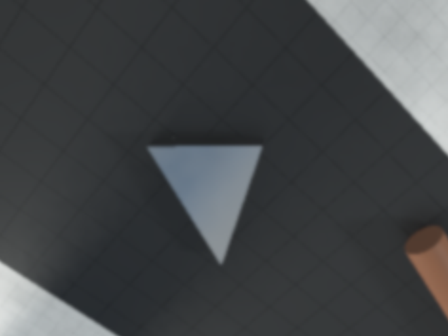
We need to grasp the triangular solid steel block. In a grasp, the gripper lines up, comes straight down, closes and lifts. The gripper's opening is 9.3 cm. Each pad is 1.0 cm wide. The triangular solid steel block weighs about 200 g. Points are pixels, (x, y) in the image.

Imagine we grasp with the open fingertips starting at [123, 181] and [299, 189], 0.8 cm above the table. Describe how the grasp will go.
It's held firmly, and lifts cleanly.
